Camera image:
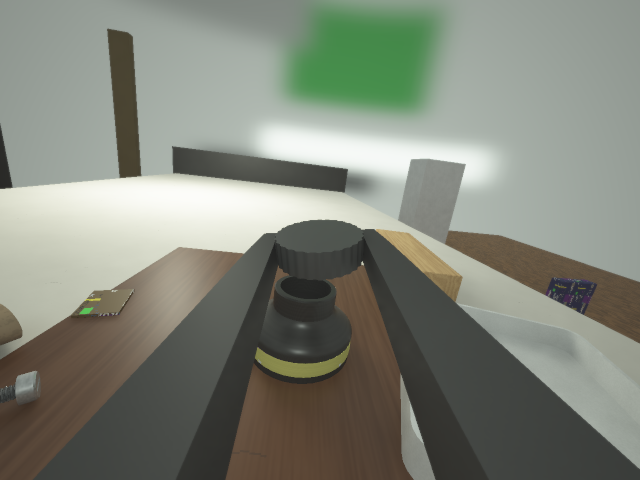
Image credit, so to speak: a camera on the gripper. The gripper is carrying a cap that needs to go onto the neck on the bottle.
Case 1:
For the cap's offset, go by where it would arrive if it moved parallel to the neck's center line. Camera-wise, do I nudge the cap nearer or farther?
farther
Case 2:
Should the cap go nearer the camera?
No
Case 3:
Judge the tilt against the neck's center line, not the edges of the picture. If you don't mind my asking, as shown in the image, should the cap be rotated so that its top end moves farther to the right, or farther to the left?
Its top end should move 9° farther to the right.
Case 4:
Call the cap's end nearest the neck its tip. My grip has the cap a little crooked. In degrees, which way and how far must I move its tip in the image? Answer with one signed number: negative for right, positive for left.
9°
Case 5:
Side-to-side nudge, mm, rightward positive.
-5.4 mm
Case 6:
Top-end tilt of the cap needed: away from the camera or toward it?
The top end needs tilting 8° away from the camera.
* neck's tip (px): (306, 286)
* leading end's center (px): (320, 257)
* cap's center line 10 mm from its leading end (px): (319, 238)
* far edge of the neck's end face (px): (308, 274)
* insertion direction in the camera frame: [-0.12, 0.96, 0.27]
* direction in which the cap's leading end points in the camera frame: [0.04, 0.92, 0.39]
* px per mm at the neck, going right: 1.7
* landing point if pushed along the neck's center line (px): (314, 303)
